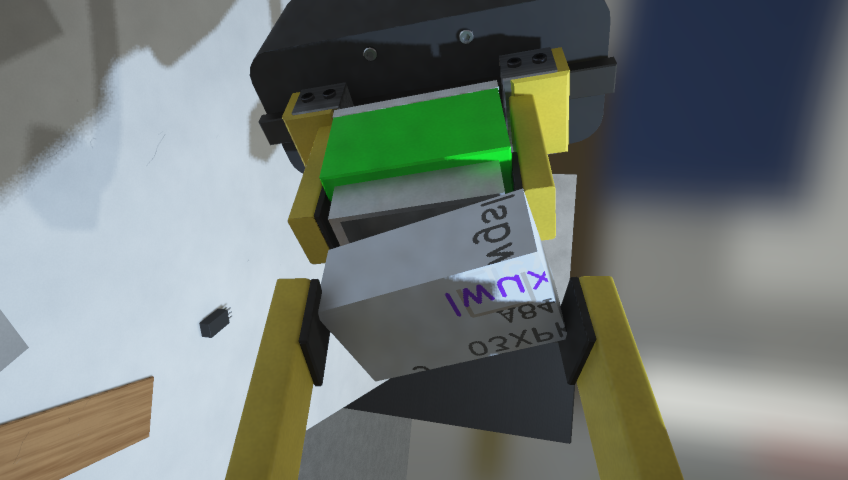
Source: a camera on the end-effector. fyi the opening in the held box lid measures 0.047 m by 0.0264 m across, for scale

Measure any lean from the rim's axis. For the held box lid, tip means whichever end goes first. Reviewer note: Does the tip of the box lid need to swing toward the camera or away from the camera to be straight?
The tip needs to swing 3° toward the camera.
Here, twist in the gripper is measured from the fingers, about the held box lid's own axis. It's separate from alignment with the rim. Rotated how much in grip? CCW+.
+23°
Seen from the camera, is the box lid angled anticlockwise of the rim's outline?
Yes
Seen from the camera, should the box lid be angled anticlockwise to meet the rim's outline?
No
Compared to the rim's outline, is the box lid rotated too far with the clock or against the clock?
against
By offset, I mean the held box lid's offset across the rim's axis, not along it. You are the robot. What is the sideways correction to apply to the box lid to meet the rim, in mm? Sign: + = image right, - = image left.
-5 mm
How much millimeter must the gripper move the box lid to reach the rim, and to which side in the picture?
5 mm to the left
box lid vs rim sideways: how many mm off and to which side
5 mm, right
